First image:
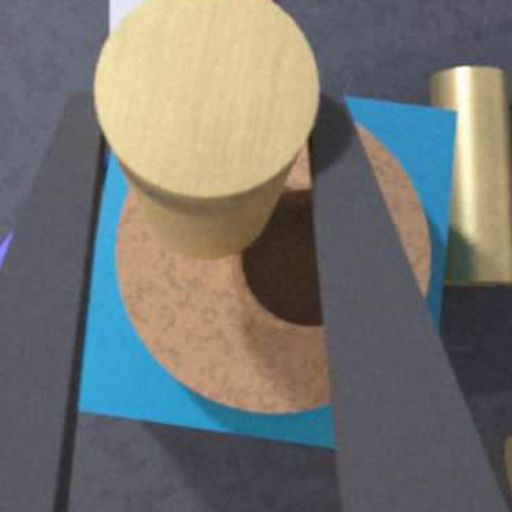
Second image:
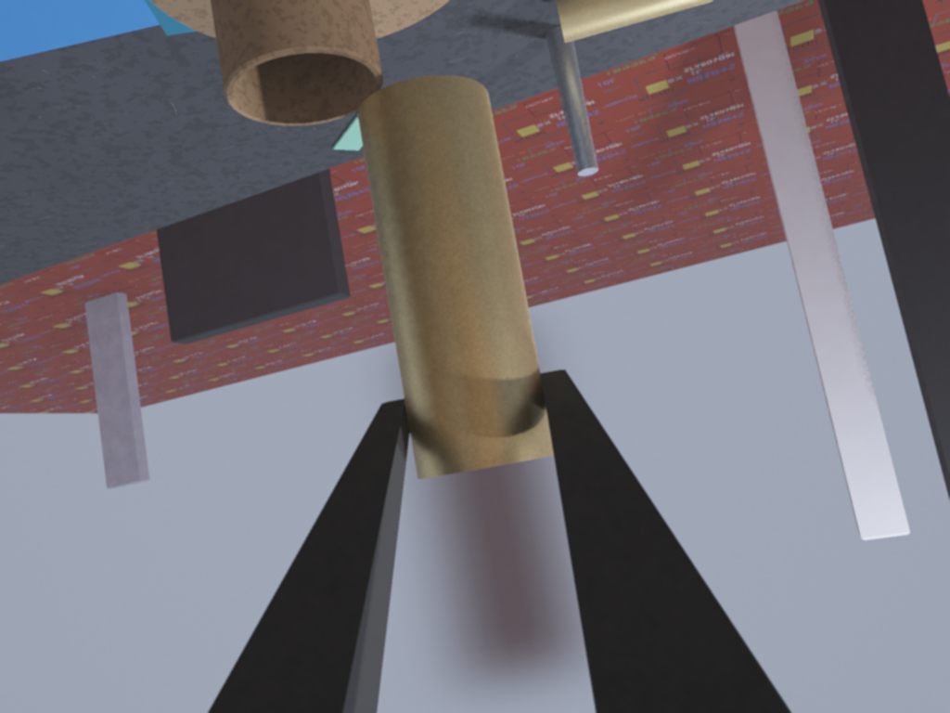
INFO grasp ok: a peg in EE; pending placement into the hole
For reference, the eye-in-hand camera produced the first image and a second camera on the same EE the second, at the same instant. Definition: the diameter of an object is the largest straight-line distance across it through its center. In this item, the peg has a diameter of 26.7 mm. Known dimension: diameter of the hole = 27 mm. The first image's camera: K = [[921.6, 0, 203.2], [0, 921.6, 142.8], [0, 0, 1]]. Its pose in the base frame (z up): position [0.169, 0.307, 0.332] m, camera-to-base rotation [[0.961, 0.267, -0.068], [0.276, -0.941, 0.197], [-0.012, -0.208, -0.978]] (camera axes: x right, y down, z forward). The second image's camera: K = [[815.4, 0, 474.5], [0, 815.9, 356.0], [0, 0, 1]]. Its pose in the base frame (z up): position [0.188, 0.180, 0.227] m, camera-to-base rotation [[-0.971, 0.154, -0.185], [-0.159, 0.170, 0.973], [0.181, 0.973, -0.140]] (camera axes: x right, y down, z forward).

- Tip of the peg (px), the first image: (206, 192)
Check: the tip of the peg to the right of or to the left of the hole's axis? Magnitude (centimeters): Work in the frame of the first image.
2.03 cm left
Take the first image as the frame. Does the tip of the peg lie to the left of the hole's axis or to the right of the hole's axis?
Left
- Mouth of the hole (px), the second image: (305, 91)
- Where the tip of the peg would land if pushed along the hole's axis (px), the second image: (421, 95)
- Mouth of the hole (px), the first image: (309, 256)
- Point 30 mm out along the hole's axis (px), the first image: (328, 240)
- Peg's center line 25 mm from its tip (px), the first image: (206, 166)
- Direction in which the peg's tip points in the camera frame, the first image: [0.00, 0.22, 0.97]
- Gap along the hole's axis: 0.26 cm
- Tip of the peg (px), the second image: (423, 107)
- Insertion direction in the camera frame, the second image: [-0.18, -0.97, 0.14]
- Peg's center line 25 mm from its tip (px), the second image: (444, 226)
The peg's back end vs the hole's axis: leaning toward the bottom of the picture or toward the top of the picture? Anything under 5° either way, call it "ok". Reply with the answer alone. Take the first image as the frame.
ok
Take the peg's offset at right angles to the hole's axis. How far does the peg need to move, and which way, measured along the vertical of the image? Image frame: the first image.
12.4 mm toward the bottom
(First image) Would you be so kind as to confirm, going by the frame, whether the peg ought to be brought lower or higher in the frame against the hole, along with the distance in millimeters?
Lower, 12.4 mm
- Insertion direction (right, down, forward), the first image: [0.01, 0.21, 0.98]
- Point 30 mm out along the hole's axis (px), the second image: (330, 242)
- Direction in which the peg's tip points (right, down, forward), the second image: [-0.17, -0.98, 0.12]
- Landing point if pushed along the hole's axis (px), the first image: (206, 194)
